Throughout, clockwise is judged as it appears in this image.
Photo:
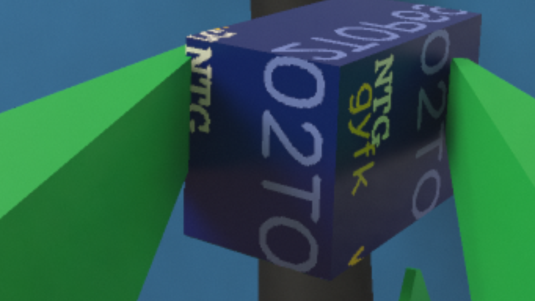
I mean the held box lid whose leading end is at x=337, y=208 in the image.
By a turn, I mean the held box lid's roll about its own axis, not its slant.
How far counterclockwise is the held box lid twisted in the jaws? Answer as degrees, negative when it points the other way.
-30

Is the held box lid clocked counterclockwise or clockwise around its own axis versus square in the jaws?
clockwise

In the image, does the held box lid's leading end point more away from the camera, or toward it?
away
